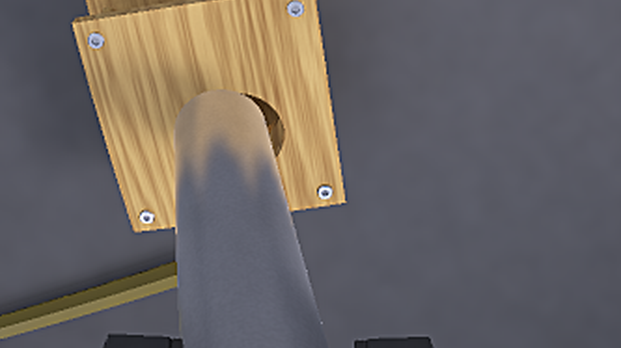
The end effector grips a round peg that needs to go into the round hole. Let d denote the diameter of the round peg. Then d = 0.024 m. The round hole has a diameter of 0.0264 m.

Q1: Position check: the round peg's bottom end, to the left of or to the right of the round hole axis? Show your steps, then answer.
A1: Tip at (219, 128), round hole at (236, 135)
Gap along the axis ≈ 11.5 mm
Pushed straight in, it lands at (221, 108)
Its miss has a component of 17.1 px to the left
Scale that way ≈ 3.63 px/mm
Offset = 17.1 / 3.63 = 4.7 mm
=> left
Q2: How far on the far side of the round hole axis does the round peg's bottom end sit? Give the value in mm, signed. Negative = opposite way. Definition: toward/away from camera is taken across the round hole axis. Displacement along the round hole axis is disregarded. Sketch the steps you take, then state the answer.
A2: Tip at (219, 128), round hole at (236, 135)
Gap along the axis ≈ 11.5 mm
Pushed straight in, it lands at (221, 108)
Its miss has a component of 26.2 px nearer to the camera
Scale that way ≈ 3.17 px/mm
Offset = 26.2 / 3.17 = 8.3 mm
=> -8.3
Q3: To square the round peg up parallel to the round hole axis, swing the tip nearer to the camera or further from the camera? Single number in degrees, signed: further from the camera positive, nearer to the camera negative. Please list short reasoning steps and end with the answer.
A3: Tip at (219, 128)
50 mm back along its center line: (235, 236)
If it were straight, that would be at (211, 248)
The difference has a component of 12.6 px nearer to the camera
At about 3.85 px/mm, that's 12.6 / 3.85 = 3.3 mm
Its tail end leans asin(3.3 / 50) = 4° that way, so its tip points further from the camera
=> -4
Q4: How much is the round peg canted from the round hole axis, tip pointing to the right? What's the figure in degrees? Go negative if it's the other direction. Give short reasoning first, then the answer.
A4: Tip at (219, 128)
50 mm back along its center line: (235, 236)
If it were straight, that would be at (211, 248)
The difference has a component of 23.8 px to the right
At about 4.95 px/mm, that's 23.8 / 4.95 = 4.8 mm
Its tail end leans asin(4.8 / 50) = 6° that way, so its tip points to the left
=> -6
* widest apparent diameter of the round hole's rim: 95 px
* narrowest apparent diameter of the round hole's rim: 81 px
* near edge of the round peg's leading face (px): (221, 93)
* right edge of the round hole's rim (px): (284, 138)
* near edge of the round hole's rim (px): (239, 93)
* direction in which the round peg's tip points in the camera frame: [-0.18, -0.33, 0.93]
